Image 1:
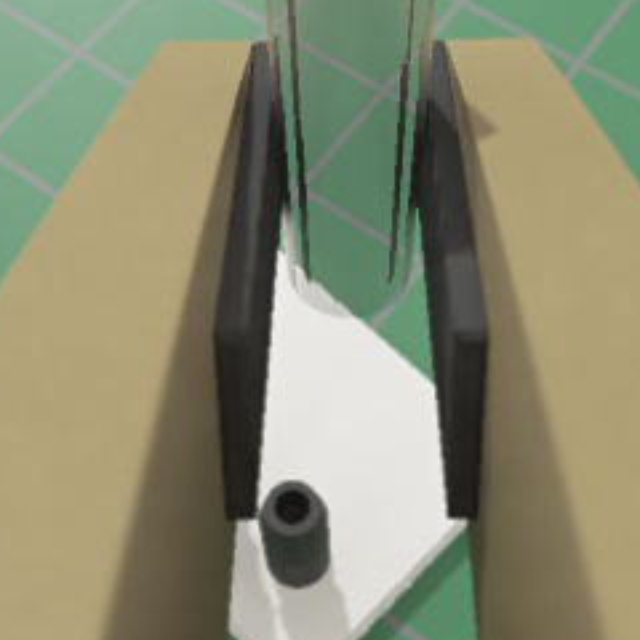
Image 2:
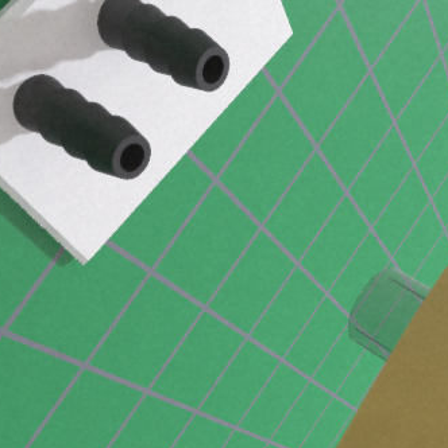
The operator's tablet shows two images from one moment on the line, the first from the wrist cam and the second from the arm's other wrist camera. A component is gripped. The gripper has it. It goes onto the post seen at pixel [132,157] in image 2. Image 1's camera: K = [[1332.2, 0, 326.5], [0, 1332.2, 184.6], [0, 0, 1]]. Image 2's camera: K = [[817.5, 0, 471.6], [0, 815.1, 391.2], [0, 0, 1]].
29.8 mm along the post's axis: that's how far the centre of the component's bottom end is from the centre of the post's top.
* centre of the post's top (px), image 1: x=292, y=507
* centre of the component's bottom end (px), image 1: x=349, y=263
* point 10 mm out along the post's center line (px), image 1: x=287, y=469
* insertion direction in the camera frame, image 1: [0.02, 0.53, 0.85]
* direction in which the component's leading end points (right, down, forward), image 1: [0.01, 0.52, 0.86]
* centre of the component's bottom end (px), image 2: x=373, y=304
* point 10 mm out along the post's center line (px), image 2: x=197, y=196
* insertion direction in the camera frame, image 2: [-0.83, -0.50, 0.26]
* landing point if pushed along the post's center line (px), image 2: x=187, y=193
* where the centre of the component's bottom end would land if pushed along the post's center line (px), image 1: x=350, y=410
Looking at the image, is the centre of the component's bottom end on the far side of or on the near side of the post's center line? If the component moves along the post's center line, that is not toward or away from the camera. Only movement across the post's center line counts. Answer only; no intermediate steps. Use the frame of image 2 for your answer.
far side
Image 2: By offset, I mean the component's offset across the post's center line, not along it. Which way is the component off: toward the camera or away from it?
Away from the camera, 11.2 mm.
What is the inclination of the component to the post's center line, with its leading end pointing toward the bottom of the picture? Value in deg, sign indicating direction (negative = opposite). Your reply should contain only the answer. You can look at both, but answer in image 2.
-1
